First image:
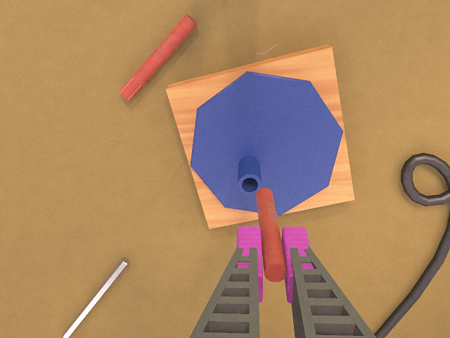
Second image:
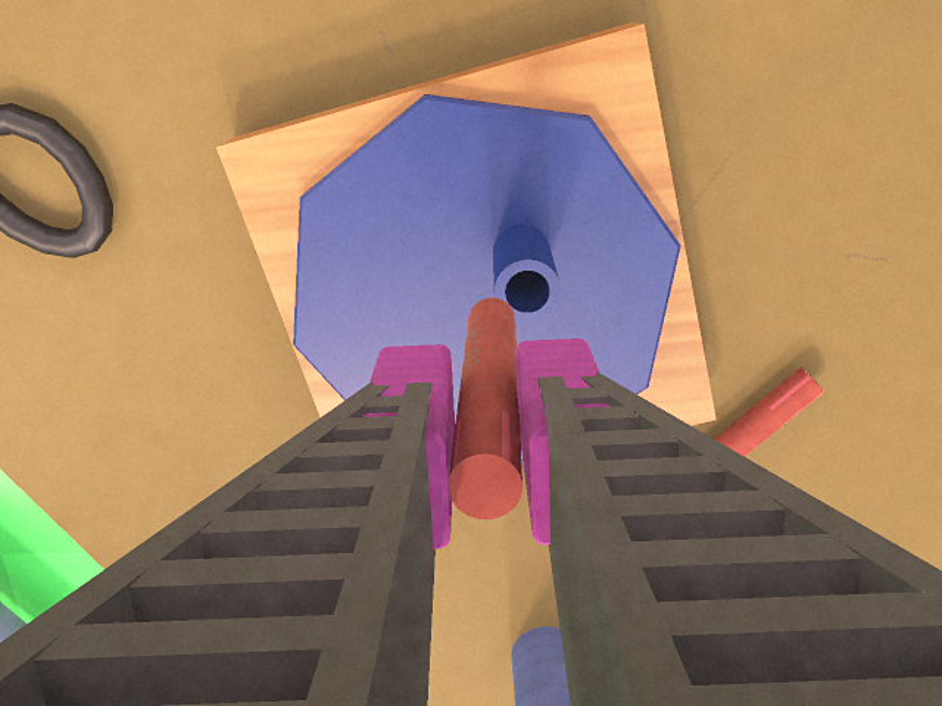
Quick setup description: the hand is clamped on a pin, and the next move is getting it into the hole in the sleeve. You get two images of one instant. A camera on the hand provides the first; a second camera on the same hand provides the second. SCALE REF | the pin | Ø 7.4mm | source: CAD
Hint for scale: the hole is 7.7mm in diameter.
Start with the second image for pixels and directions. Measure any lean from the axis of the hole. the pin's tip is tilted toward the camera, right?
no

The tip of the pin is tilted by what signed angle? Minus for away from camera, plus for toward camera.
-2°

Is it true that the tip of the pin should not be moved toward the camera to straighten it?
No

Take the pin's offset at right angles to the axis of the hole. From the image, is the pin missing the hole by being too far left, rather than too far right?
Yes

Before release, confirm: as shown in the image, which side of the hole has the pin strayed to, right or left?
Left

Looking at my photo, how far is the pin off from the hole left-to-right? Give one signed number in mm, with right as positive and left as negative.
-6.2 mm
